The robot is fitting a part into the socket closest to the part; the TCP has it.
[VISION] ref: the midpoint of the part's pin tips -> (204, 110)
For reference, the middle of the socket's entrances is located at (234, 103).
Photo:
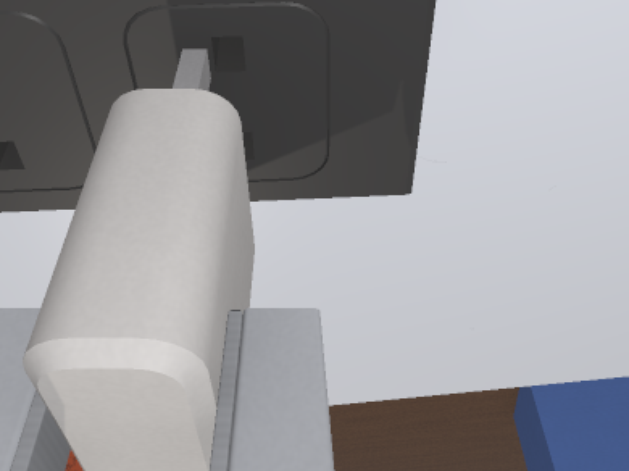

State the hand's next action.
Swing the part's tail end 3° to the right, pivoting on its tip. Shift the part 5.1 mm to the right and 2.0 mm toward the viewer. Then slide it straight in.

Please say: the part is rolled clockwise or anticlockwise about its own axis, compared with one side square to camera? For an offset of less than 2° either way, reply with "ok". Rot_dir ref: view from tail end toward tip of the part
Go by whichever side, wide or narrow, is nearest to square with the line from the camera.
Anticlockwise
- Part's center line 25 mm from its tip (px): (183, 221)
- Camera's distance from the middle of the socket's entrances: 12.3 cm
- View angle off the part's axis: 43°
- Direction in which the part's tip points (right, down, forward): [0.00, -0.65, 0.76]
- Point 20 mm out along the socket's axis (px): (229, 188)

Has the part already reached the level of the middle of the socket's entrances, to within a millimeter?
Yes
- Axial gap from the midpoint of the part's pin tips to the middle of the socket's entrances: 0.2 mm
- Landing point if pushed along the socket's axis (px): (205, 109)
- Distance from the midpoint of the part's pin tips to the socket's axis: 5.5 mm
